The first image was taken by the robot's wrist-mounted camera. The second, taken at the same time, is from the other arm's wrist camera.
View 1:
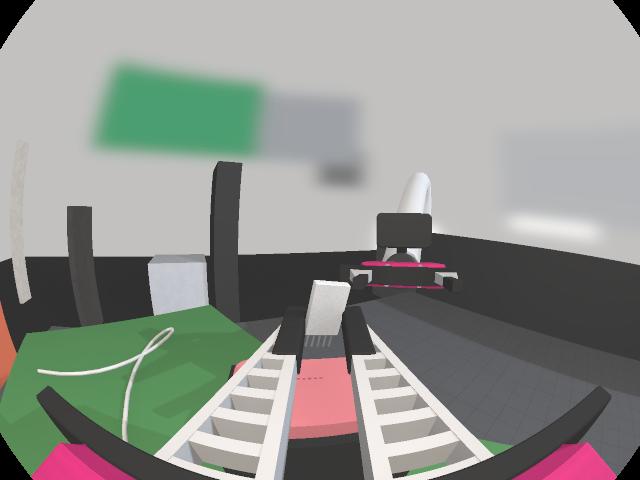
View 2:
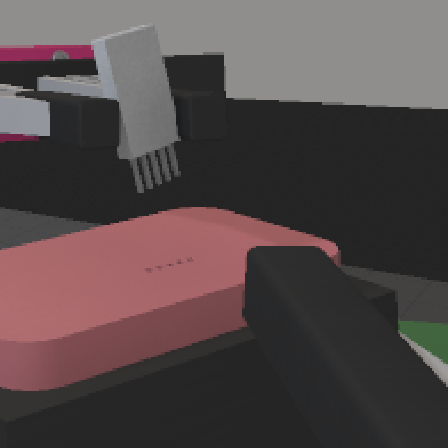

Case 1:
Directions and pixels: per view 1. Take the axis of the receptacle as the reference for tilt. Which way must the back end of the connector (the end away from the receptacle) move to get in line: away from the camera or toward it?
Away from the camera

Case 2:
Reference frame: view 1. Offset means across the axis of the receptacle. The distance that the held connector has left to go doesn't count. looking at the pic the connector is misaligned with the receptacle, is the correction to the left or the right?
to the left

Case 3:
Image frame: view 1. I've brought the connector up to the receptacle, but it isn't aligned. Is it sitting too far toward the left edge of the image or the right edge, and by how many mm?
The right edge, 2.6 mm

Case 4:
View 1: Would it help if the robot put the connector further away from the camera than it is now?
No

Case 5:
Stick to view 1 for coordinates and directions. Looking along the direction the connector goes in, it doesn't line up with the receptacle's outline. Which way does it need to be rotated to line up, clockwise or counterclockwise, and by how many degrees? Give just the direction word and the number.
clockwise 7

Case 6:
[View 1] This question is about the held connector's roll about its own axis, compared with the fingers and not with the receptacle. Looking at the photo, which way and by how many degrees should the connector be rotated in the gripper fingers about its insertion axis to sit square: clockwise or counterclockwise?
clockwise, 17°

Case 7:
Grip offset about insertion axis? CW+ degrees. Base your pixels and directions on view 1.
-17°

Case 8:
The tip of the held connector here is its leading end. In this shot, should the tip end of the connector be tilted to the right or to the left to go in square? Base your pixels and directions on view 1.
It should be tilted to the right.

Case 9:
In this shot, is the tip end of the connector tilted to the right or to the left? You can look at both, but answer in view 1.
It's tilted to the left.
